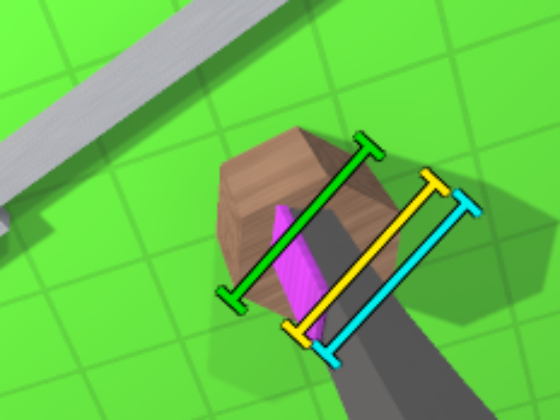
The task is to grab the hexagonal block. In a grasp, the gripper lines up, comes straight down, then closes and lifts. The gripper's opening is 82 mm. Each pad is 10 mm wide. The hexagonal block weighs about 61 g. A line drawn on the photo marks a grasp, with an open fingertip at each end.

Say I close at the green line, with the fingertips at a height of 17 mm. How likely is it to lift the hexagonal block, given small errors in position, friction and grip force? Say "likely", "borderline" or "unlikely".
likely
